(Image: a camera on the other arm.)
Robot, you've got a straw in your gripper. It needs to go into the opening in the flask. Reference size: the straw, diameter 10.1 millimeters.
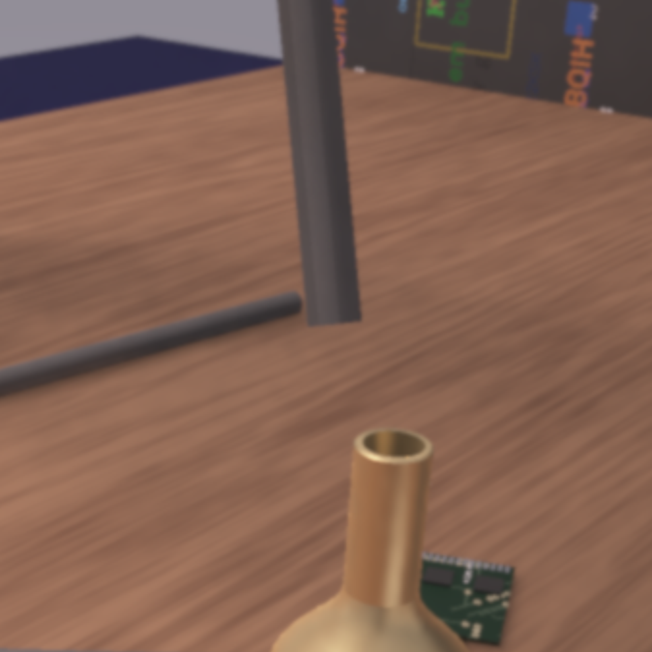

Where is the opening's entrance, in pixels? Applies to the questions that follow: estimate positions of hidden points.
[393, 443]
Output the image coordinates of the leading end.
[334, 324]
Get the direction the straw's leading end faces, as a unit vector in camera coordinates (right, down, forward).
[0.10, 0.99, 0.10]
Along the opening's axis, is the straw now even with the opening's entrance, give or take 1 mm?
no
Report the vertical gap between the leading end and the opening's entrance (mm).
20.6 mm
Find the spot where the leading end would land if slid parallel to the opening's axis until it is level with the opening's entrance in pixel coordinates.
[328, 425]
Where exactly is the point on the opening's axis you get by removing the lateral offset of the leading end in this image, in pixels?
[403, 340]
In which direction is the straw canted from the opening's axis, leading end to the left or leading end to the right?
right
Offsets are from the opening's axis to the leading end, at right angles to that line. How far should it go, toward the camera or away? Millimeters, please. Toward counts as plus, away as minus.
+6.1 mm
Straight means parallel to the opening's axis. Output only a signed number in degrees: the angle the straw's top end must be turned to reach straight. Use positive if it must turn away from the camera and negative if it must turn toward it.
-19
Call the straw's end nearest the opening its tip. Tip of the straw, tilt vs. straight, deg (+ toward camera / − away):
19°
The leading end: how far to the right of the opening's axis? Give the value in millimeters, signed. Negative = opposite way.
-12.5
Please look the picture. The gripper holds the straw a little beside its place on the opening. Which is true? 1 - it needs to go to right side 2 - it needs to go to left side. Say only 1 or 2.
1
